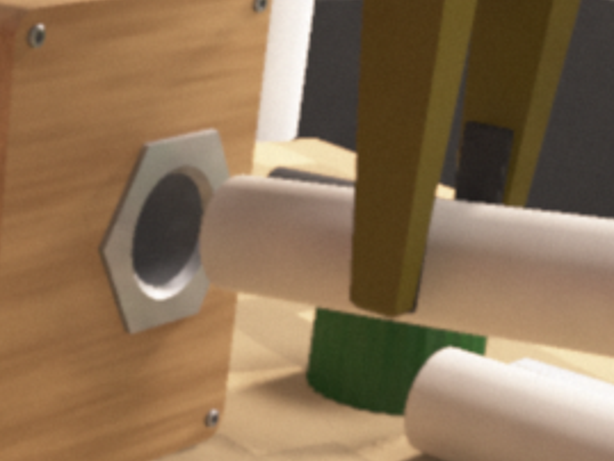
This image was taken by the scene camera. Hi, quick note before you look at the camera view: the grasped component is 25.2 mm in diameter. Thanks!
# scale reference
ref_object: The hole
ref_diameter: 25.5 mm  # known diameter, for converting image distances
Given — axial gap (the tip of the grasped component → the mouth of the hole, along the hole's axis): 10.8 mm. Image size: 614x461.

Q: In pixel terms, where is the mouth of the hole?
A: x=174, y=232
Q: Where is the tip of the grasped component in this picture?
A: x=235, y=233
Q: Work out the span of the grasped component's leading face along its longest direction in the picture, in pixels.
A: 116
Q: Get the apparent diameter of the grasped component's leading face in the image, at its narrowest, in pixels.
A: 68
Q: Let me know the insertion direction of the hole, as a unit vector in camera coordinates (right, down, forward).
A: [-0.68, -0.28, 0.67]
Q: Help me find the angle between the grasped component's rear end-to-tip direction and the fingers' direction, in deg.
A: 83.4
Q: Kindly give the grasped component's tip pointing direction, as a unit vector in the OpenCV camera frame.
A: [-0.67, -0.19, 0.72]
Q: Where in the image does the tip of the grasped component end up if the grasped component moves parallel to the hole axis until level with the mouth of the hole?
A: x=195, y=222
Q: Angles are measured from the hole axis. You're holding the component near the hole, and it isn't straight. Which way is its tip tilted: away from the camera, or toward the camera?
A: away
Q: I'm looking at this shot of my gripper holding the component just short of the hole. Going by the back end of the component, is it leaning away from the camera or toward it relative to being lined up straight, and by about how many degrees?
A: Toward the camera, 3.2°
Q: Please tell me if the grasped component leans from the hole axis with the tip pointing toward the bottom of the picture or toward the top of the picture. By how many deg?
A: 5.5° down
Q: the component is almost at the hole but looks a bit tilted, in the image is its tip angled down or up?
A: its tip is angled down.
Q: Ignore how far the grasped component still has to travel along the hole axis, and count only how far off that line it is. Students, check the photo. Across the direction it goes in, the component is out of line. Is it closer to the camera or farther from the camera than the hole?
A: Farther
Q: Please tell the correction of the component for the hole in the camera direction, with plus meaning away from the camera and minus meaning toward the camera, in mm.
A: -7 mm
